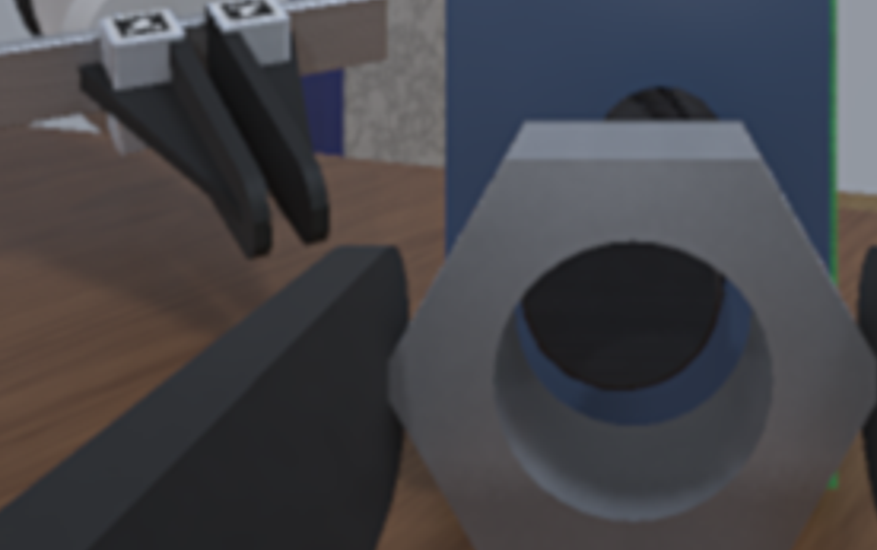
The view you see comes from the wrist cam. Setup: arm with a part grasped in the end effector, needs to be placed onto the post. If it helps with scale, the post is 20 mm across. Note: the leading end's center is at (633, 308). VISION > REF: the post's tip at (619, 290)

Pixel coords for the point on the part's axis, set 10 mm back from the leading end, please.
(633, 347)

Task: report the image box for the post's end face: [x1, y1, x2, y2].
[524, 195, 715, 386]

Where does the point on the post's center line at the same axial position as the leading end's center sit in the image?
(609, 323)

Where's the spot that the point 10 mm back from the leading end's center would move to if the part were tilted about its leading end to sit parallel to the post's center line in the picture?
(623, 348)

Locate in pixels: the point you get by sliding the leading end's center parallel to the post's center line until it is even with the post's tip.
(641, 276)

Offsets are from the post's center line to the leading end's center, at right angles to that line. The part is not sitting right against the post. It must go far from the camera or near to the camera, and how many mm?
Far from the camera, by 1.9 mm.

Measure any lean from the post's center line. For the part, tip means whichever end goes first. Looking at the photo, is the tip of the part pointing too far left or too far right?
It's pointing too far left.

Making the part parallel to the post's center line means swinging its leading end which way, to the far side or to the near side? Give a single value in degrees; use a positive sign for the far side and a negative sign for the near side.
-1

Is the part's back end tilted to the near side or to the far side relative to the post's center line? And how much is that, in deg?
1° to the near side

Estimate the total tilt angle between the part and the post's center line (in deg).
5
